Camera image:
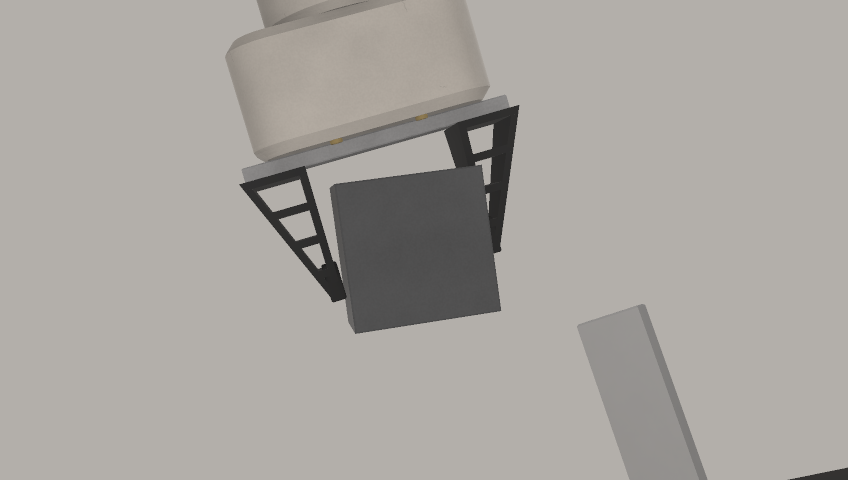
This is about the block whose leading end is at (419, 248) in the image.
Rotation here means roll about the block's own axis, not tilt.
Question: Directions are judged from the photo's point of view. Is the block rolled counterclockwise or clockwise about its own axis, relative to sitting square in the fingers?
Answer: Clockwise

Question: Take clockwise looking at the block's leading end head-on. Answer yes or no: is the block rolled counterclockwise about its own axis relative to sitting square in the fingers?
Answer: No
